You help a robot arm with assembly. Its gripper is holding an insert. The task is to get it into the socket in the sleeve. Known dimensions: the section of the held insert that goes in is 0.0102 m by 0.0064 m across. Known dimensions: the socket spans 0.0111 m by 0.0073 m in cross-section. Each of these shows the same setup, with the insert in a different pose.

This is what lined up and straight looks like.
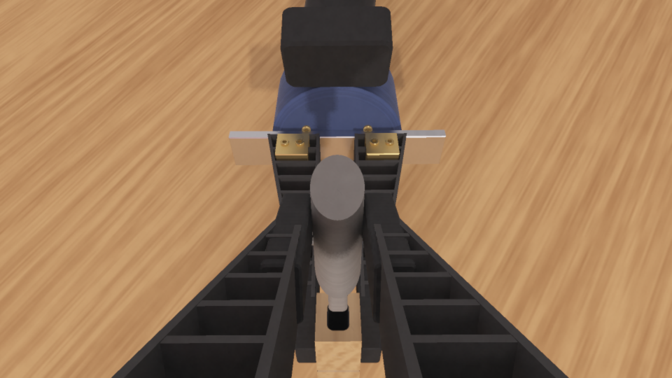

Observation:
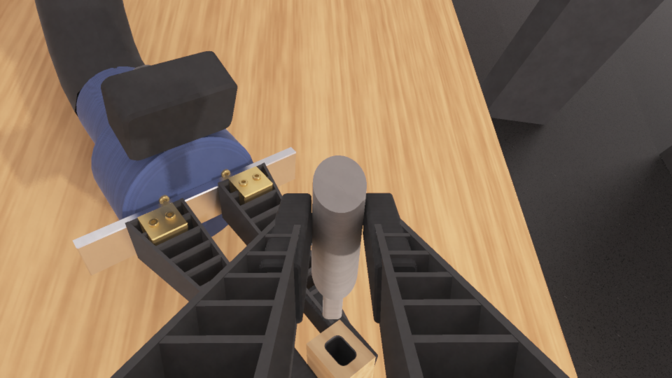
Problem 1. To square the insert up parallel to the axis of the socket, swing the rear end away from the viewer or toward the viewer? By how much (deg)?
3° toward

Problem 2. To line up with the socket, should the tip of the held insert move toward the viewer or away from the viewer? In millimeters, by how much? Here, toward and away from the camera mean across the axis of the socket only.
3.6 mm toward

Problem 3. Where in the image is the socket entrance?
(340, 350)
